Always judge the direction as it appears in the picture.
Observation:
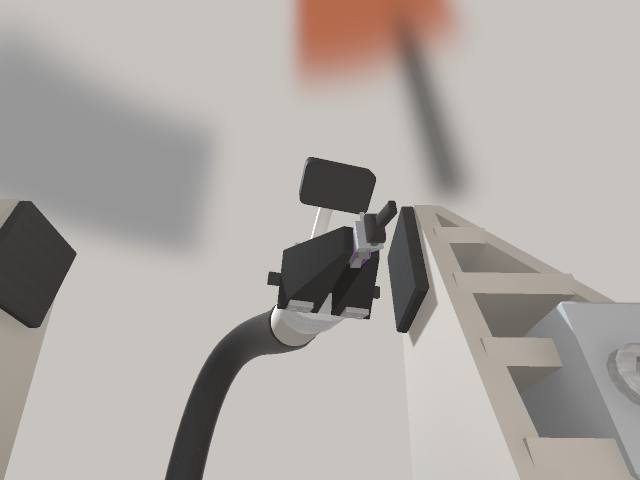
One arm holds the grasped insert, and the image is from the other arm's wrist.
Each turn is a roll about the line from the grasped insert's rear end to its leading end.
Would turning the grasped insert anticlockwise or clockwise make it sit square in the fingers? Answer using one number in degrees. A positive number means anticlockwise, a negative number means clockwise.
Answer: -8.0

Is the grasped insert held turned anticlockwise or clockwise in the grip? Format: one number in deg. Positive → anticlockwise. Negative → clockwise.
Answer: 8.0
